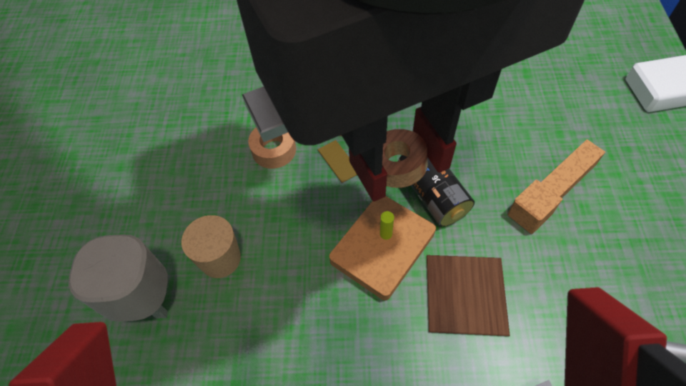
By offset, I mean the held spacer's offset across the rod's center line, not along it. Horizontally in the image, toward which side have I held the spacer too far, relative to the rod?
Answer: The right.
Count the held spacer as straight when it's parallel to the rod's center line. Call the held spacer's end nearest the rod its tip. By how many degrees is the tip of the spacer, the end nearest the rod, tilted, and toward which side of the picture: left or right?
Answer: 8° to the right
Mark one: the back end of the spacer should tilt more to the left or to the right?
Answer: right
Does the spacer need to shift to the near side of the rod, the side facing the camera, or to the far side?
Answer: near
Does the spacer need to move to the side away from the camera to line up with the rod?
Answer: No
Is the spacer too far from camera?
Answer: Yes
